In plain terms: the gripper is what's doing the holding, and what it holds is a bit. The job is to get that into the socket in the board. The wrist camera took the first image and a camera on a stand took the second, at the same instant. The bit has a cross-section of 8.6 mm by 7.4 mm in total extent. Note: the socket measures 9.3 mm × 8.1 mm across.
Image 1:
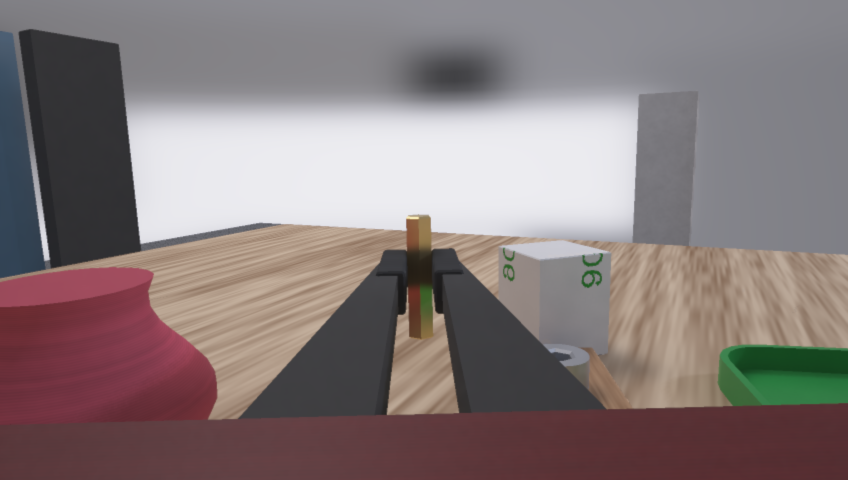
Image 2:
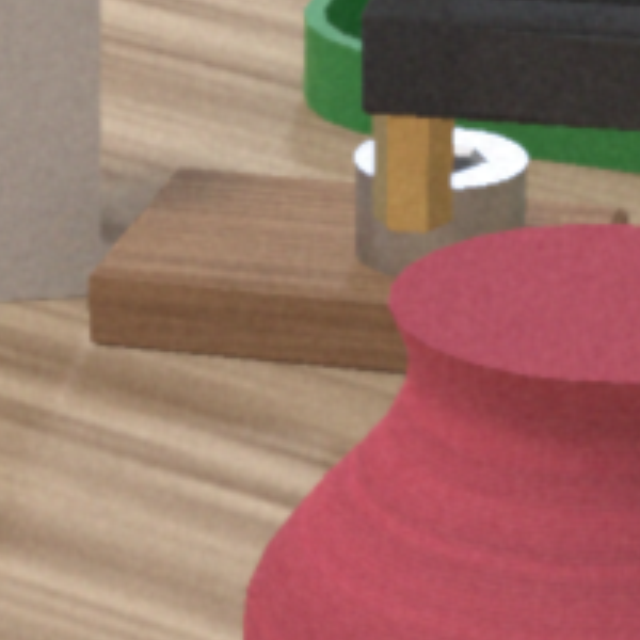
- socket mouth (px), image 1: [558, 354]
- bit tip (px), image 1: [421, 335]
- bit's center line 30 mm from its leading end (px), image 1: [419, 240]
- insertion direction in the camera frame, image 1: [0.02, 0.99, 0.16]
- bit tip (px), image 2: [412, 221]
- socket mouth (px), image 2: [441, 157]
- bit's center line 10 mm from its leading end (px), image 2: [413, 132]
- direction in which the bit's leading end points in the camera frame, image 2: [-0.03, 0.95, 0.30]
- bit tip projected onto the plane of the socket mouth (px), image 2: [411, 298]
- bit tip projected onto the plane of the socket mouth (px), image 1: [421, 362]

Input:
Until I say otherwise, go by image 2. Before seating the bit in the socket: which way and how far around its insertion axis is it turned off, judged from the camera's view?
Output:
counterclockwise 4°

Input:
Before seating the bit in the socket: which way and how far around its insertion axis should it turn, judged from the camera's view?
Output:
clockwise 4°

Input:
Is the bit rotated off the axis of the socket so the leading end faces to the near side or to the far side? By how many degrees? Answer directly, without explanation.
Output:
0°

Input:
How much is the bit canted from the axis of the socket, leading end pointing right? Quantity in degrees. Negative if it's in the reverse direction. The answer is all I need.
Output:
0

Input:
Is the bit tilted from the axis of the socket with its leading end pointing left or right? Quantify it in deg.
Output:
0°

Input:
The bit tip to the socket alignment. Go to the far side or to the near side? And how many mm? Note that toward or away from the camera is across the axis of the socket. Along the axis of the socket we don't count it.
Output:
far side, 44.0 mm

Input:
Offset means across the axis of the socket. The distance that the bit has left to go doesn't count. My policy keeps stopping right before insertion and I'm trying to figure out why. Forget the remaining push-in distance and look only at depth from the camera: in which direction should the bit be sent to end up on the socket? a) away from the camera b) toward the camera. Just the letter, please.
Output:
a

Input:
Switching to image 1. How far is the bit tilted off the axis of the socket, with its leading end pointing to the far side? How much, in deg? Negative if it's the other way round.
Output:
0
